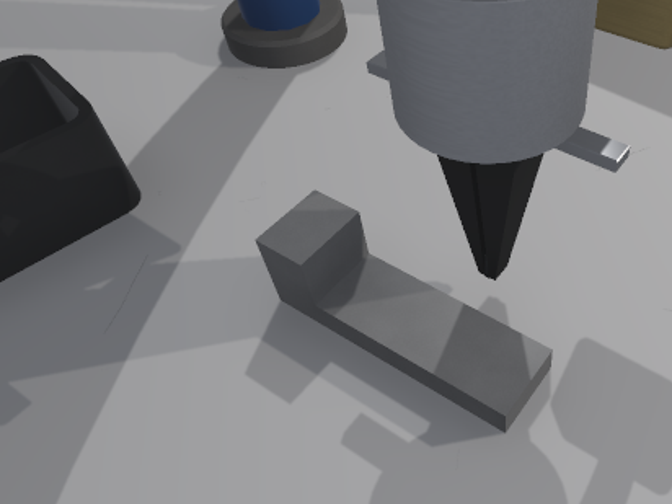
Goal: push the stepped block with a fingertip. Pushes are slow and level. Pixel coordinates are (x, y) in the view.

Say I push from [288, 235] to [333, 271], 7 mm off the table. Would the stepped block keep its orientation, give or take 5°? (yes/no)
yes
